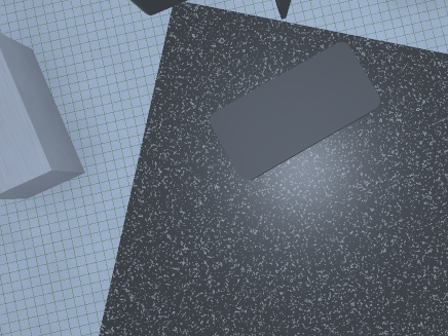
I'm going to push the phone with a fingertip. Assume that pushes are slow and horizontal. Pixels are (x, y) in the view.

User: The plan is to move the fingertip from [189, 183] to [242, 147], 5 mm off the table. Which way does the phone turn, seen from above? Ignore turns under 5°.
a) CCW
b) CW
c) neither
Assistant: c

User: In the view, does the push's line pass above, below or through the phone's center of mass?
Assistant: Through it

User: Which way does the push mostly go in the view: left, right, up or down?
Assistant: right
